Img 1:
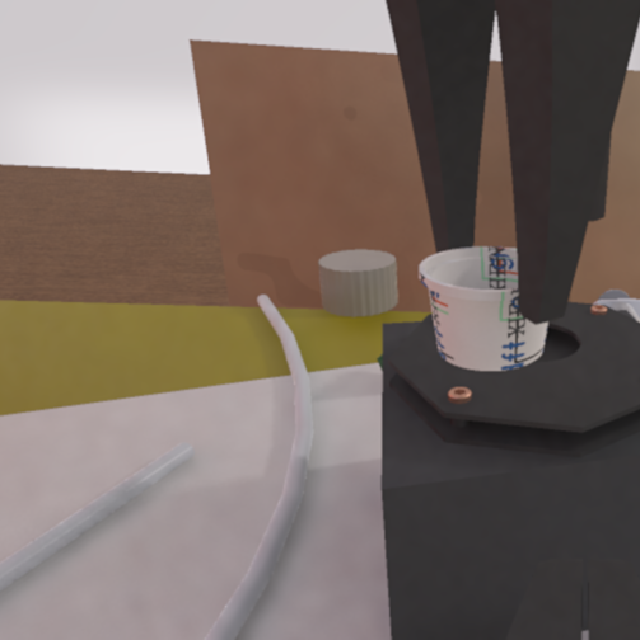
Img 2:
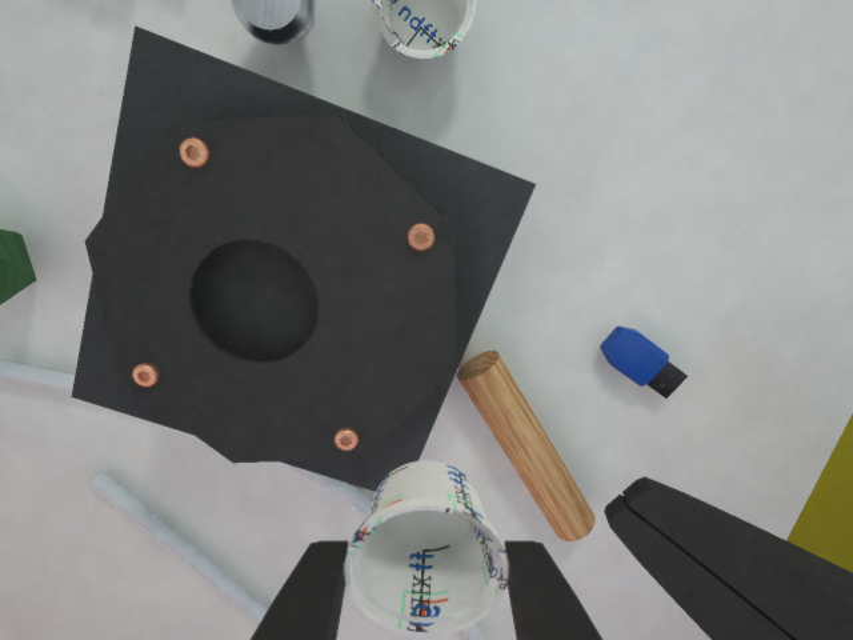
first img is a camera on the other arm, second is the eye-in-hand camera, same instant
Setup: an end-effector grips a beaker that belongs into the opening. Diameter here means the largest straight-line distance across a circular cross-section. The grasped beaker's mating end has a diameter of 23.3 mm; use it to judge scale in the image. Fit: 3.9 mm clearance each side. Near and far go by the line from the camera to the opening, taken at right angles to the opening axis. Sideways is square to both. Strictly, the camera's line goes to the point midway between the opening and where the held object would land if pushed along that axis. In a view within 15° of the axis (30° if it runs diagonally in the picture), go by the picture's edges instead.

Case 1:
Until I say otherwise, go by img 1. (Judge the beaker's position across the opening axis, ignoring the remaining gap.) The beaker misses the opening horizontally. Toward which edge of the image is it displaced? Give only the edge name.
left

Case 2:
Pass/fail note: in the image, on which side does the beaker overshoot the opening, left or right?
Left

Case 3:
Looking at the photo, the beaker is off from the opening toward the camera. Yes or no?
Yes

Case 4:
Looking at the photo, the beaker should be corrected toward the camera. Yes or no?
No
